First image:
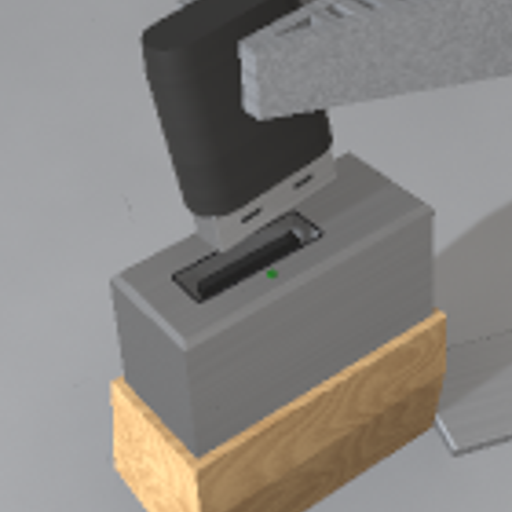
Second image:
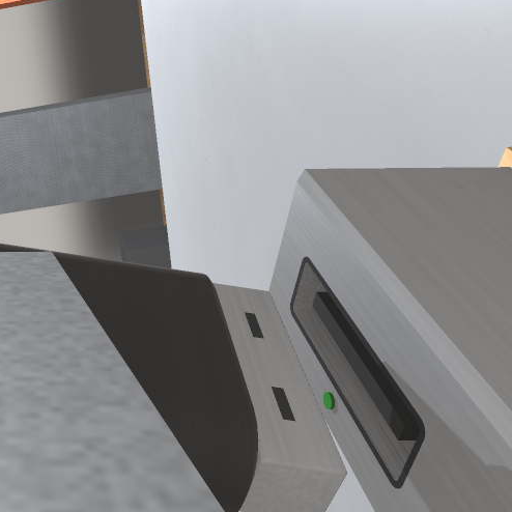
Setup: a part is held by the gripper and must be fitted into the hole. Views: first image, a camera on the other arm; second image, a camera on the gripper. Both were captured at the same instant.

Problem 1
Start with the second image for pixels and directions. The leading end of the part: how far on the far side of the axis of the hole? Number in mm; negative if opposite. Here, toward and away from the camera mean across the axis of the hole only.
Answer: -3.9
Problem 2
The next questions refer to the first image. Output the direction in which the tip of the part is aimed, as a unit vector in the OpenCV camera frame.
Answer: [0.26, 0.84, 0.47]
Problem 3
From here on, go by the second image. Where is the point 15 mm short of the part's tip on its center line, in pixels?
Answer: (151, 371)
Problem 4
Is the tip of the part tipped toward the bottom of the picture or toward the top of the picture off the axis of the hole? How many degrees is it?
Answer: Down, 9°
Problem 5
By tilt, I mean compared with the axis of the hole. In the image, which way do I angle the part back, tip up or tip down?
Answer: Tip up
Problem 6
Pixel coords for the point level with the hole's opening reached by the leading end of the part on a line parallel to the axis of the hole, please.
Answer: (368, 392)
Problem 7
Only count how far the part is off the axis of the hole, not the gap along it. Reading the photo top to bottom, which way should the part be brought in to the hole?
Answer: Toward the top
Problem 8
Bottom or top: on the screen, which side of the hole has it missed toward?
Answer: bottom
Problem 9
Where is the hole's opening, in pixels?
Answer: (345, 358)
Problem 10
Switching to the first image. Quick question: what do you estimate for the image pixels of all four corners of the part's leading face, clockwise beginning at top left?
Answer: (198, 236), (312, 163), (338, 177), (222, 254)
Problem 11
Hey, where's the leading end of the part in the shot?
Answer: (268, 207)
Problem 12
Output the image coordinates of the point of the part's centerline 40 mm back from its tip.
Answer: (219, 16)
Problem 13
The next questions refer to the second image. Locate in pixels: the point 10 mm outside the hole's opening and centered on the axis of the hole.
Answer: (256, 358)
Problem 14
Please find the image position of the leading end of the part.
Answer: (291, 392)
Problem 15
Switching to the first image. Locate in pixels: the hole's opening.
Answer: (248, 255)
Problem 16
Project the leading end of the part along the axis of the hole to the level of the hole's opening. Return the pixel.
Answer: (271, 241)
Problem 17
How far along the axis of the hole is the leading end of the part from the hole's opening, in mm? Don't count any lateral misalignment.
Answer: 8.2 mm
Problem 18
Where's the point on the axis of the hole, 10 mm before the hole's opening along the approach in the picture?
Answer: (245, 212)
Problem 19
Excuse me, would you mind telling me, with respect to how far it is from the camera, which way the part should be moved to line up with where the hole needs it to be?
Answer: Nearer the camera
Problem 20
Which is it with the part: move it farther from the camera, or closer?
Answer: Move it closer to the camera, 3.2 mm.
